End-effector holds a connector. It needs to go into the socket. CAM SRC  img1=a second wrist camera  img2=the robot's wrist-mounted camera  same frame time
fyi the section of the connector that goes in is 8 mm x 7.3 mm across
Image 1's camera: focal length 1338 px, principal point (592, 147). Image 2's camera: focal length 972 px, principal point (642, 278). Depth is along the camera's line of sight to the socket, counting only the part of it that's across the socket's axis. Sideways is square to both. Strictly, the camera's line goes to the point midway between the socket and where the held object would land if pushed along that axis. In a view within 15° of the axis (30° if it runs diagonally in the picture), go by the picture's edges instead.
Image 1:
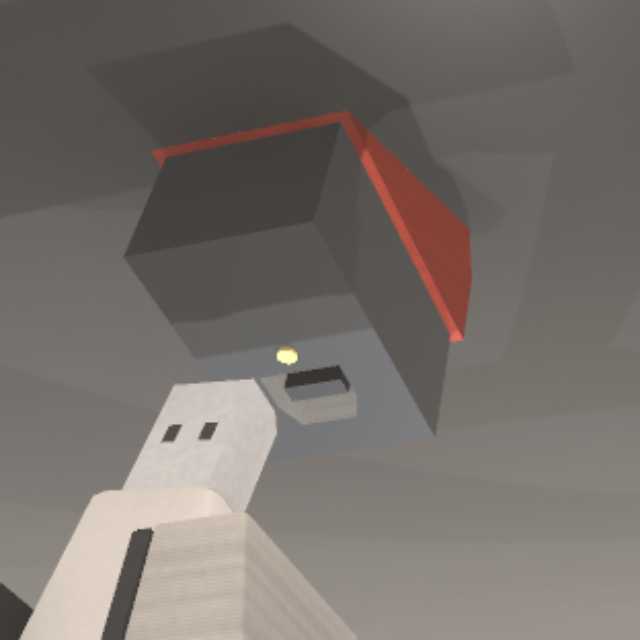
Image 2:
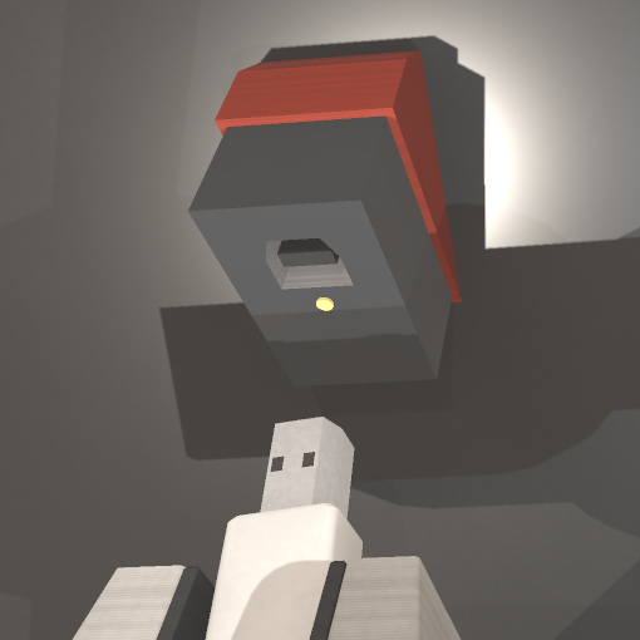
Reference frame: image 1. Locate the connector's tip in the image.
(232, 406)
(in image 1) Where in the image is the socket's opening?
(314, 396)
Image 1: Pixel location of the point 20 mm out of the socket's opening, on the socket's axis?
(272, 568)
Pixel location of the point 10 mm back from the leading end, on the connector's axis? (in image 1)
(190, 501)
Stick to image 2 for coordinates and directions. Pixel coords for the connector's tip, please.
(310, 435)
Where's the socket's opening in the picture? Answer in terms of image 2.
(305, 264)
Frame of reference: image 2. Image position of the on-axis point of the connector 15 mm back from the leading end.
(294, 554)
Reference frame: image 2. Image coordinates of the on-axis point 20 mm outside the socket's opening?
(257, 408)
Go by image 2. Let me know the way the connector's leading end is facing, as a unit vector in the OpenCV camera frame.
[-0.10, -0.75, 0.65]
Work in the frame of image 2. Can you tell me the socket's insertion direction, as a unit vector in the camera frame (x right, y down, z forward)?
[0.01, -0.74, 0.67]
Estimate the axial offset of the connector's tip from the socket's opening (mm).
13.4
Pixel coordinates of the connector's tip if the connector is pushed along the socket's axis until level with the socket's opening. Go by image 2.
(336, 345)
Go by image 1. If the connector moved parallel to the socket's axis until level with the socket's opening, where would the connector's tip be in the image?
(266, 296)
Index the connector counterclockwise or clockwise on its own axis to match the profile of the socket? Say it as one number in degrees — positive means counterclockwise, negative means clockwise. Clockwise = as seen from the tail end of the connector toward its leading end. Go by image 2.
-1
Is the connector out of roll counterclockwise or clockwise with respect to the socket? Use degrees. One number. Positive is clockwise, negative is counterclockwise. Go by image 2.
-1
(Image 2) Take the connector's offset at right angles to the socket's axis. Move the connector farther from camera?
No
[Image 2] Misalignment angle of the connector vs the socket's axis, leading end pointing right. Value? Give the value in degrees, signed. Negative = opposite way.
-6
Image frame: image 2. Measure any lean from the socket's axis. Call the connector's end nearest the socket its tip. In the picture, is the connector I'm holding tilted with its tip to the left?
Yes
